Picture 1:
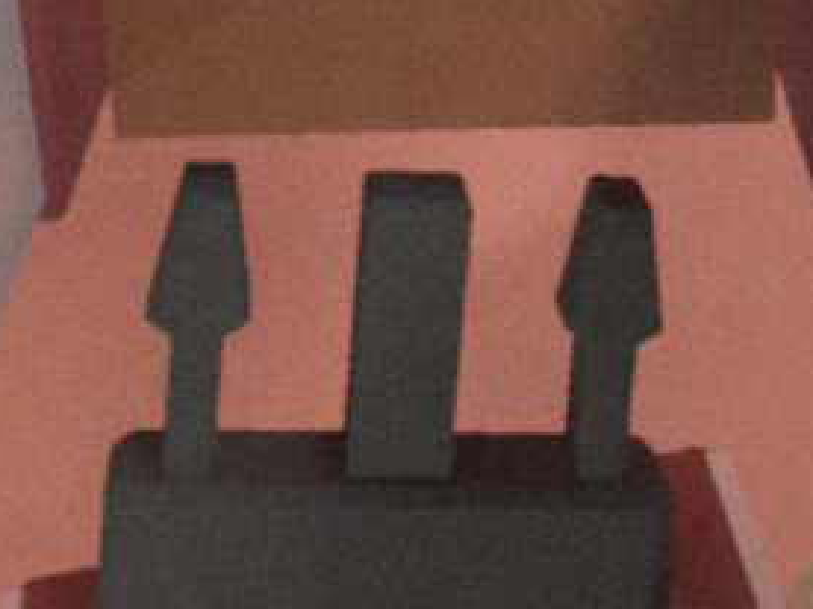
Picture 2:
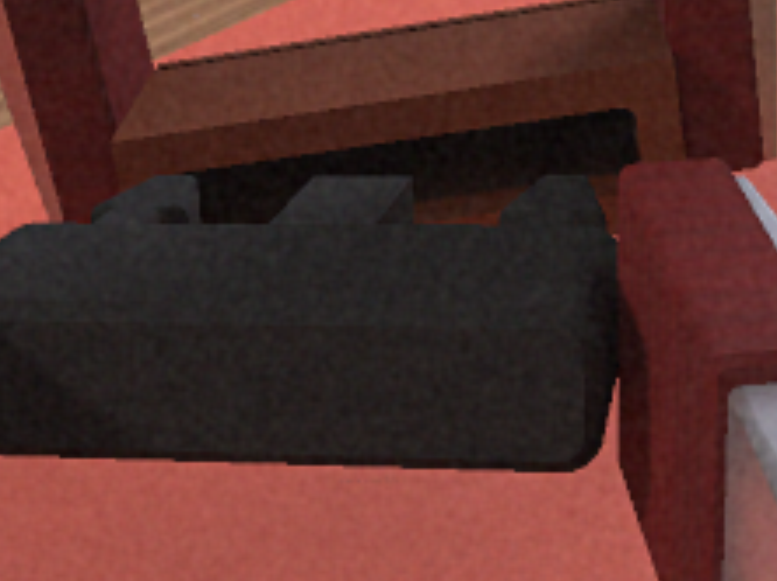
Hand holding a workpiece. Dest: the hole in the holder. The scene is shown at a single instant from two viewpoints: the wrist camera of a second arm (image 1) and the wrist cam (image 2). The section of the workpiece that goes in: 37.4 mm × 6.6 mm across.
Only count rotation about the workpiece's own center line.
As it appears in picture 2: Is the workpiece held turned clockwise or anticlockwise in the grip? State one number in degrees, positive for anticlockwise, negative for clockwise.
-1
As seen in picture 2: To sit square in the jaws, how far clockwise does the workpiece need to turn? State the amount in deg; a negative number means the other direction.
-1
